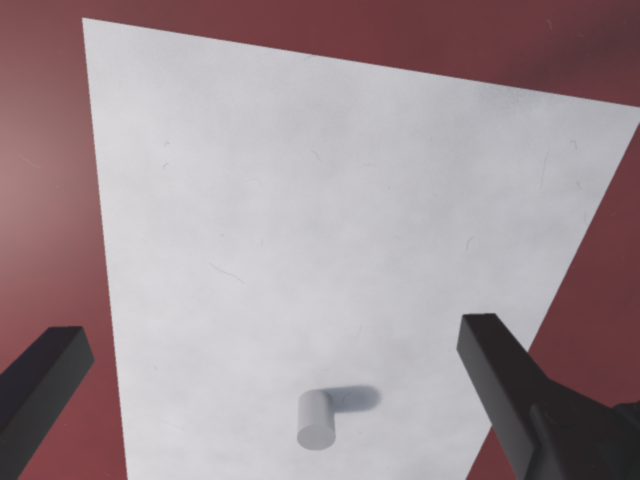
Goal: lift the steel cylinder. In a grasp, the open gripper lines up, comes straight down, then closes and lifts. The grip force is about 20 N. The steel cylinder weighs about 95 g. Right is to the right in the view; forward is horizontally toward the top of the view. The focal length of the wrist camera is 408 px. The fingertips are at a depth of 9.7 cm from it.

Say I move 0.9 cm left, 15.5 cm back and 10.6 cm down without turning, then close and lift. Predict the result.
It's held firmly, and lifts cleanly.

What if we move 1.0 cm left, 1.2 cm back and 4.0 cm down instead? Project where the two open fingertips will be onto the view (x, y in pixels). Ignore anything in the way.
(126, 292) and (386, 285)

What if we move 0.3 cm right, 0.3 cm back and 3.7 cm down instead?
(156, 274) and (429, 266)
